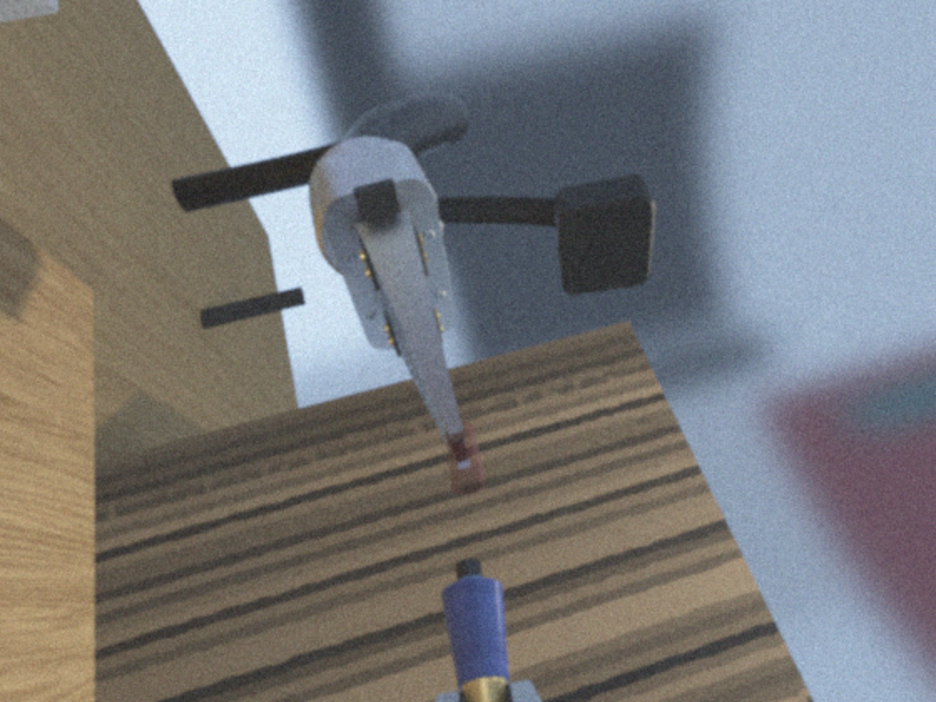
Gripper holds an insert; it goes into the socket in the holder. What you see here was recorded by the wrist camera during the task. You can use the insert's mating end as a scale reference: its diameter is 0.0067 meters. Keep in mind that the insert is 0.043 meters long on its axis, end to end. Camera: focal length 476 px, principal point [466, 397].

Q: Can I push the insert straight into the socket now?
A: No. Shift the insert 3 mm to the right and 7 mm further from the camera. Then slide it straight in.
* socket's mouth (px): [468, 486]
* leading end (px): [468, 564]
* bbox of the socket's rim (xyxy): [455, 479, 480, 494]
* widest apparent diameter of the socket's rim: 24 px
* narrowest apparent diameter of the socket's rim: 14 px
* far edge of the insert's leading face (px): [469, 570]
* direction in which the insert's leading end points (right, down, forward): [-0.12, -0.71, 0.70]
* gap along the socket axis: 29 mm
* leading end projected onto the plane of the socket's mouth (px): [456, 474]
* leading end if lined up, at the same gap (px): [481, 575]
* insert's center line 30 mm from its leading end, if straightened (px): [484, 695]
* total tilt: 2 degrees
